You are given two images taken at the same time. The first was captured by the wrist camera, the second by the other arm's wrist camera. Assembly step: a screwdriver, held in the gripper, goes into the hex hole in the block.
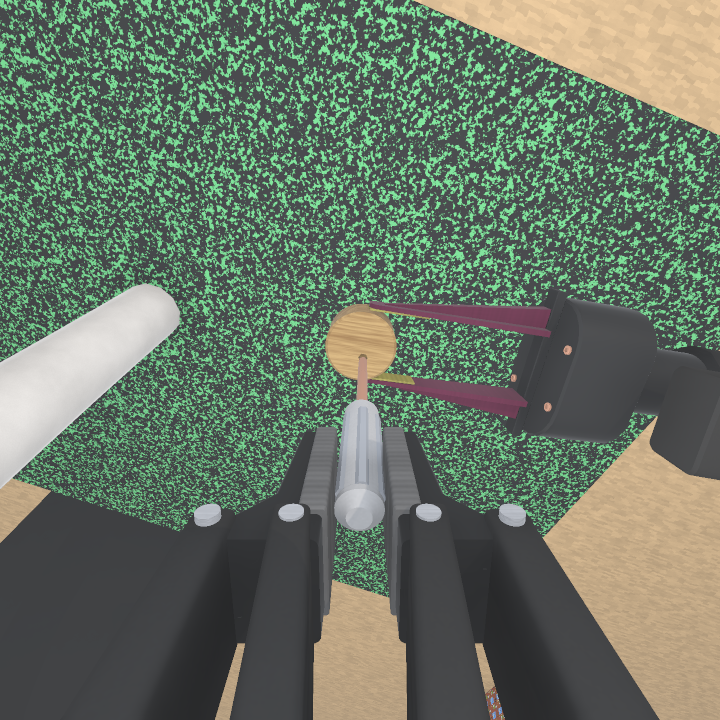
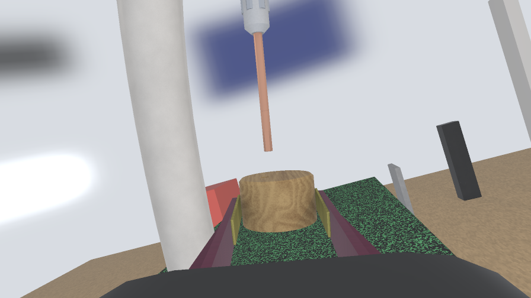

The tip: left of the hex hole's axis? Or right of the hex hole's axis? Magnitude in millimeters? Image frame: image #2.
Right, 2.9 mm
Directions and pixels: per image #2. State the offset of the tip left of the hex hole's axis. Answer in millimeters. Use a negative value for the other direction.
-2.9
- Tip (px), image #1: (362,360)
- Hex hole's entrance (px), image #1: (362,357)
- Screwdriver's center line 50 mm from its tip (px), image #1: (361,402)
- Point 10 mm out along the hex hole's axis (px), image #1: (362,364)
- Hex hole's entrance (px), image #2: (265,177)
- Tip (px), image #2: (268,151)
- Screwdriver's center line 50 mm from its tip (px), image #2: (259,50)
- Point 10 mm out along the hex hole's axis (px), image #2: (263,157)
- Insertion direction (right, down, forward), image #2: [0.09, 0.99, 0.06]
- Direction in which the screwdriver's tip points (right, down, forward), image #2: [0.09, 0.99, 0.06]
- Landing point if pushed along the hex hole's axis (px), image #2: (270,176)
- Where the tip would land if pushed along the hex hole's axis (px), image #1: (363,352)
